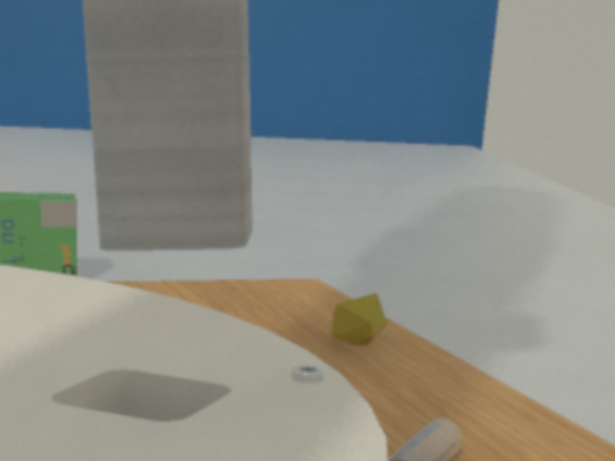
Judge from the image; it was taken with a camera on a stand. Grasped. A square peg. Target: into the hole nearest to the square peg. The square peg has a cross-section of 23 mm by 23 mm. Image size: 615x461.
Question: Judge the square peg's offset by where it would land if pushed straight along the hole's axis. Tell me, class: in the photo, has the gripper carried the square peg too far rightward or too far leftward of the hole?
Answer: It has carried it too far rightward.
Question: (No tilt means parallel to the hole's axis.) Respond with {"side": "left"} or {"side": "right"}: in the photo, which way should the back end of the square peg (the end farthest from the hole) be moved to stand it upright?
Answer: {"side": "right"}
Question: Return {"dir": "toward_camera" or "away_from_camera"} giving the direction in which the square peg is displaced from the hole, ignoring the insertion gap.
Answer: {"dir": "toward_camera"}
